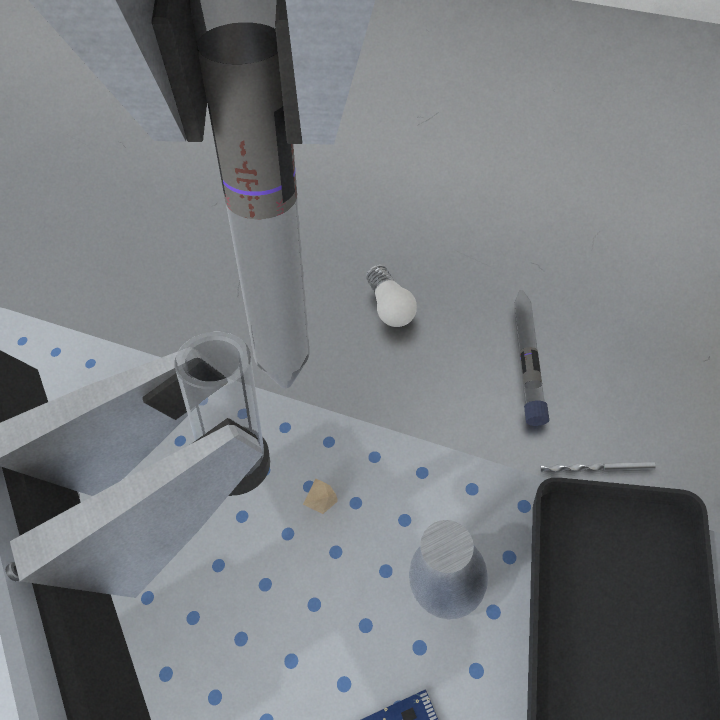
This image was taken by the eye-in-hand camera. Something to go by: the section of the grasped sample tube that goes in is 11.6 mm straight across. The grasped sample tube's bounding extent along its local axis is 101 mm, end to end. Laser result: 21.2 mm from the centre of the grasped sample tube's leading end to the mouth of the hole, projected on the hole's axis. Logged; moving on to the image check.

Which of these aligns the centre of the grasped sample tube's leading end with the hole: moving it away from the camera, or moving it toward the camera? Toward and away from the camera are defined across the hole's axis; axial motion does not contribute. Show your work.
Tip at (285, 383), hole at (212, 358)
Gap along the axis ≈ 21.2 mm
Pushed straight in, it lands at (290, 437)
Its miss has a component of 90.4 px toward the camera
Scale that way ≈ 3.09 px/mm
Offset = 90.4 / 3.09 = 29.3 mm
Answer: away

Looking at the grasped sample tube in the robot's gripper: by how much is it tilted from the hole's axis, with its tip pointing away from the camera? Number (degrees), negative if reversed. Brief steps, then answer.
If it were straight, the grasped sample tube would be seen about 39° from end-on
It's seen about 38° from end-on
Its tail end leans 39 - 38 = 1° toward the camera, so its tip points away from the camera
Answer: 1

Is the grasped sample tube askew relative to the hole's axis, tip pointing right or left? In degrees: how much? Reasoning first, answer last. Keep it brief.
Tip at (285, 383)
50 mm back along its center line: (261, 196)
If it were straight, that would be at (269, 191)
The difference has a component of 8.8 px left
At about 6.16 px/mm, that's 8.8 / 6.16 = 1.4 mm
Its tail end leans asin(1.4 / 50) = 2° that way, so its tip points right
Answer: right, 2°

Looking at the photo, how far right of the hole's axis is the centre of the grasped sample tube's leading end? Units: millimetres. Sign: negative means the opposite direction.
16.2

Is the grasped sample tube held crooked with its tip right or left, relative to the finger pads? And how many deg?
right, 1°
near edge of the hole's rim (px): (215, 379)
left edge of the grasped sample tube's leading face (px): (279, 384)
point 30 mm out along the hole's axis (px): (195, 274)
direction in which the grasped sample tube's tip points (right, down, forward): [0.00, 0.63, 0.78]
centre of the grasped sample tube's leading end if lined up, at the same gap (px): (200, 301)
